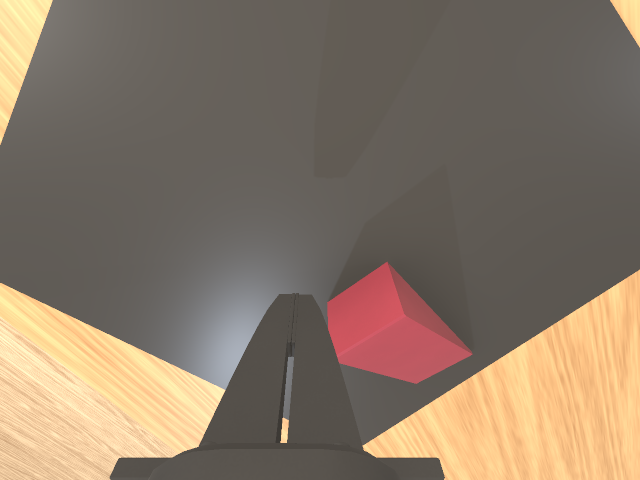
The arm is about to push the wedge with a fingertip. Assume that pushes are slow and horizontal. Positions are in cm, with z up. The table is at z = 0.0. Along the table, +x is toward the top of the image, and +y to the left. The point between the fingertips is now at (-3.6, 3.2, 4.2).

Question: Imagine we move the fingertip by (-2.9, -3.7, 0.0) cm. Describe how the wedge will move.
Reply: It slides along with almost no turn.

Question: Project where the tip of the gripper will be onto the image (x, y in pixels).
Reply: (363, 340)

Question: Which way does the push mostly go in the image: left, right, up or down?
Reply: right

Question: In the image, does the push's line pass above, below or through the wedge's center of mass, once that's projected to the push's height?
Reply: Through it
